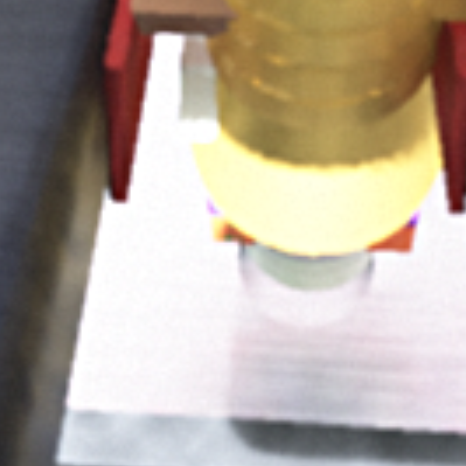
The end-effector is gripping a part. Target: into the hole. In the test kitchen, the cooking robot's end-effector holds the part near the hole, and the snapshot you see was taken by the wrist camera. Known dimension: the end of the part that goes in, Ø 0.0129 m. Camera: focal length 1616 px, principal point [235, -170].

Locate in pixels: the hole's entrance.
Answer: [305, 258]
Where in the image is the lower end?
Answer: [311, 229]
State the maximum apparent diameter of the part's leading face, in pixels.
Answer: 128 px
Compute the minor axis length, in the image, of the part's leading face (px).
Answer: 121 px
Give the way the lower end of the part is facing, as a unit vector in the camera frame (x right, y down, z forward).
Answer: [0.02, 0.58, 0.81]
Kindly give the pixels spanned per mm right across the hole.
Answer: 9.4
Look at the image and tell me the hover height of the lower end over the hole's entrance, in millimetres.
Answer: 18.7 mm
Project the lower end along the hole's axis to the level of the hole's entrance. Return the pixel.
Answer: [307, 296]
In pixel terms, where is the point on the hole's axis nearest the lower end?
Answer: [309, 188]
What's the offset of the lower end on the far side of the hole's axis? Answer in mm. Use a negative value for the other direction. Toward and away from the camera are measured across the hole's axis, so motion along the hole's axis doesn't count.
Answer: -4.1
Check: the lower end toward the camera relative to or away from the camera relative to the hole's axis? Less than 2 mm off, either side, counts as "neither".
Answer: toward
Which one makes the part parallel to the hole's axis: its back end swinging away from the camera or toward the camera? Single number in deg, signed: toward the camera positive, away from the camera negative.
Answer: 0
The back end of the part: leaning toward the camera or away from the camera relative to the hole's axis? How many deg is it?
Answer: 0°
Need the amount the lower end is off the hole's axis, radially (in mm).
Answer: 4.1 mm
